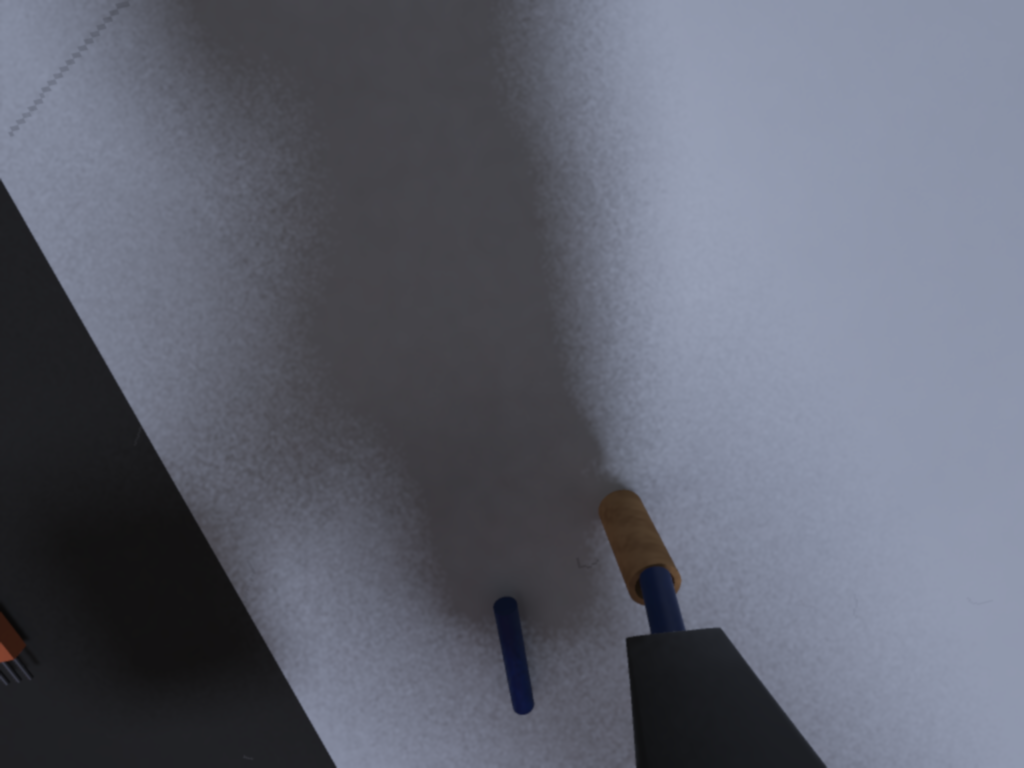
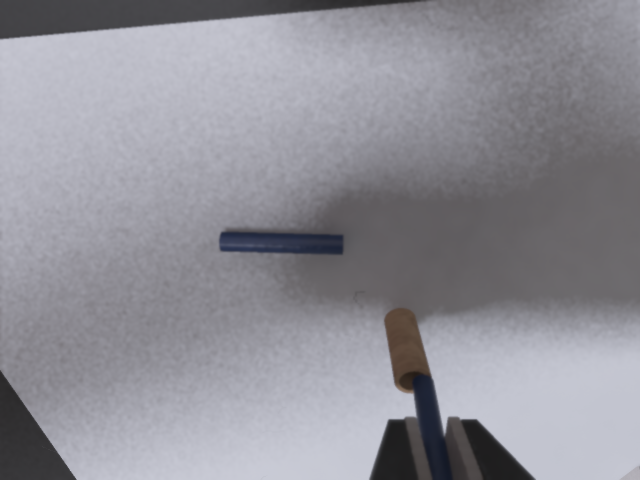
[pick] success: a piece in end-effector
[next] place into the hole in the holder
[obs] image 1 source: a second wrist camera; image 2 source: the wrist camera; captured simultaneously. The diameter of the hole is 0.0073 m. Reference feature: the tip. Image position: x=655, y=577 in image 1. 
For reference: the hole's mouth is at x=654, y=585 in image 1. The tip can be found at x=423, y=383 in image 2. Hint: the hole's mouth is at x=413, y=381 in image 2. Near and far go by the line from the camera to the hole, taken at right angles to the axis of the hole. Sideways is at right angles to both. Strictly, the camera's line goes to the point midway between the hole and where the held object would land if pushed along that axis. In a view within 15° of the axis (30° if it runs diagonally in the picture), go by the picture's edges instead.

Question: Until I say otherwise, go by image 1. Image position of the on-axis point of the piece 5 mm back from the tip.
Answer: x=660, y=601
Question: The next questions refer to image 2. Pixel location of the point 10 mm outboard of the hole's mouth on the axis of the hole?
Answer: x=420, y=416
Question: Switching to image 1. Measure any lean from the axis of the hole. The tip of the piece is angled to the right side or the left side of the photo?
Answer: It is angled to the right side.
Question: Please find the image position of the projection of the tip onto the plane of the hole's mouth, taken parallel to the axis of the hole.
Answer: x=653, y=575
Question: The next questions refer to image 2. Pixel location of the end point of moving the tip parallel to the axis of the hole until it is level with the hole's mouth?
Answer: x=422, y=381
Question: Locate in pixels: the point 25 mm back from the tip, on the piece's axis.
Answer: x=437, y=474
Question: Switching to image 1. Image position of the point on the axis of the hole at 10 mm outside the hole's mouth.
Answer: x=674, y=629
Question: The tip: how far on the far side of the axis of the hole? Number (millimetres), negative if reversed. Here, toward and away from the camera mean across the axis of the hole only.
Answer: -2.3
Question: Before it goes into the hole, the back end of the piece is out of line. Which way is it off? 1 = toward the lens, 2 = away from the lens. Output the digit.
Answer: 2
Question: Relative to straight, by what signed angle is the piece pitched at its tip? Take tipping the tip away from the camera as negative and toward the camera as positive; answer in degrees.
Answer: +3°
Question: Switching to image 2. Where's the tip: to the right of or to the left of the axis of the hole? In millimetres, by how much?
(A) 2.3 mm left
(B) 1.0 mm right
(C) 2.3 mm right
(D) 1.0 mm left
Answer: C
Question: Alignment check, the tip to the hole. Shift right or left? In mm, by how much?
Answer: Left, 2.3 mm
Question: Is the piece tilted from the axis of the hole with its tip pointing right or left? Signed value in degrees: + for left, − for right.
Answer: -3
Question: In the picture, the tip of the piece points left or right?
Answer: right
